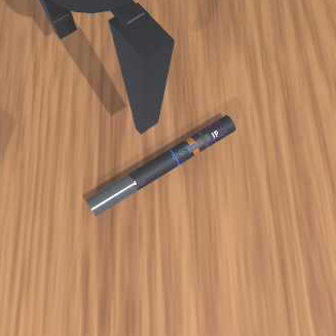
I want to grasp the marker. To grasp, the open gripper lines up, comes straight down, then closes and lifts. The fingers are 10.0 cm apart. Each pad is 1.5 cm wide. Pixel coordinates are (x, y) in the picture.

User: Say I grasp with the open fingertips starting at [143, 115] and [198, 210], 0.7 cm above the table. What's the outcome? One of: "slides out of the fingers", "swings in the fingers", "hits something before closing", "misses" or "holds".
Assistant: holds
